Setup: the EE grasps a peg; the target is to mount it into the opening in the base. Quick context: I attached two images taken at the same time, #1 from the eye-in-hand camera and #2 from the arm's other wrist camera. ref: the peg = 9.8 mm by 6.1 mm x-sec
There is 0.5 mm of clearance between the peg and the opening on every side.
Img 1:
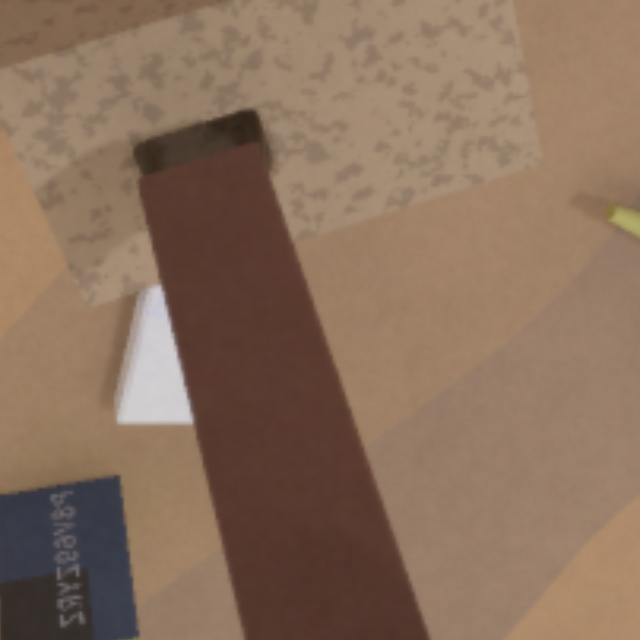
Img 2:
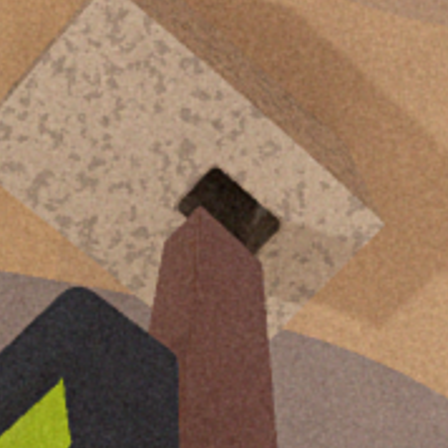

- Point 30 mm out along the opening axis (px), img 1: (264, 426)
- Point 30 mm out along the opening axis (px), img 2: (236, 300)
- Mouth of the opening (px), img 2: (229, 216)
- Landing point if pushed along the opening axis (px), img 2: (212, 235)
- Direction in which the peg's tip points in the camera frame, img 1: [-0.30, -0.56, 0.77]
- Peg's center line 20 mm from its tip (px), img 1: (258, 367)
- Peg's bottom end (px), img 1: (206, 188)
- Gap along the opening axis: 7.3 mm
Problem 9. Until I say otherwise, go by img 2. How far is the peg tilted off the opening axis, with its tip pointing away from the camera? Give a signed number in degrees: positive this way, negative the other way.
2
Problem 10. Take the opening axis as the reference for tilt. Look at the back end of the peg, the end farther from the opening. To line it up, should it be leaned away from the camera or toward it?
Away
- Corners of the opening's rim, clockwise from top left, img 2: (215, 164), (284, 225), (243, 268), (173, 208)
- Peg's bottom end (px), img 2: (213, 254)
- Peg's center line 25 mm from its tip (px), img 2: (210, 322)
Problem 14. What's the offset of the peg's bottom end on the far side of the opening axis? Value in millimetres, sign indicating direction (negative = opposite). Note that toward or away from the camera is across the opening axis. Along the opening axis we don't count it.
2.2
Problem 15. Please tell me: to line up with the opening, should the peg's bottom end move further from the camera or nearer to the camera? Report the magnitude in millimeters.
2.2 mm nearer
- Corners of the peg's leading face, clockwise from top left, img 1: (135, 178), (258, 140), (274, 198), (155, 235)
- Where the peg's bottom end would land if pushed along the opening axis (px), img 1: (194, 134)
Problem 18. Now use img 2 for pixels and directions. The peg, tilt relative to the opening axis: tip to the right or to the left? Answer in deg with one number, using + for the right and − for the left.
1
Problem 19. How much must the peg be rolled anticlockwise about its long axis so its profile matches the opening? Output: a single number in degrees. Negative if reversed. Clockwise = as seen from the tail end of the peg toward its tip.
2
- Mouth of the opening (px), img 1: (205, 161)
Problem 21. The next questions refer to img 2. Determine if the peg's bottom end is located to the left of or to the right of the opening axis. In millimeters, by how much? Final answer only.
2.1 mm left
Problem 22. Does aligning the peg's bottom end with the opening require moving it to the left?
No
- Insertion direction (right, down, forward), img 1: [-0.25, -0.57, 0.78]
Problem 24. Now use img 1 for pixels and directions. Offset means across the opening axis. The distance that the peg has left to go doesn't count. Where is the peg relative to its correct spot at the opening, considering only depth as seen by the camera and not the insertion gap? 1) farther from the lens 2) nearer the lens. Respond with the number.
2
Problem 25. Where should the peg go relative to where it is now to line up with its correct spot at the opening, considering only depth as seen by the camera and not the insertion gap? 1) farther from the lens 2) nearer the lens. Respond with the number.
1
